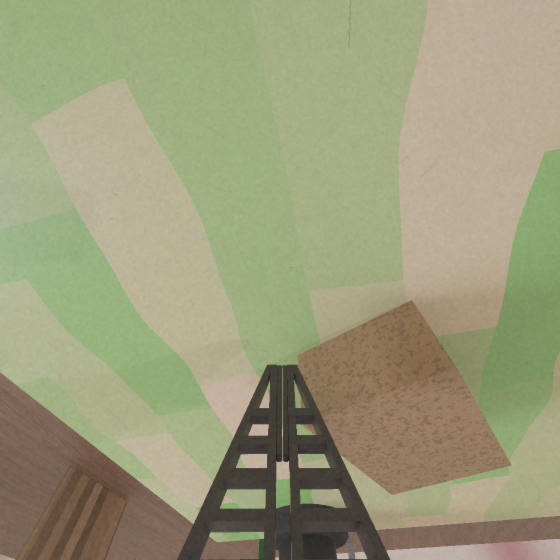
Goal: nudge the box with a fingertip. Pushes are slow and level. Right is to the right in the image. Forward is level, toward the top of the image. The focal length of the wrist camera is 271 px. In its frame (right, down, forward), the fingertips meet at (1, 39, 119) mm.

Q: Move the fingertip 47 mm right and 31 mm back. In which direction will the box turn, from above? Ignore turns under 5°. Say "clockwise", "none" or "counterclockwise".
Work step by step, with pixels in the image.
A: The push goes from (282, 367) to (374, 408).
In the image, it goes mostly right.
The center of mass is at (400, 408). Projected to the push's height, it's at (406, 422).
The push's line passes through the center of mass.
Pushing right, through the center of mass, slides it with almost no turn.
Answer: none

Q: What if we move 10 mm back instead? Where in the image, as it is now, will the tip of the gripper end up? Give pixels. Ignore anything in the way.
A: (281, 381)
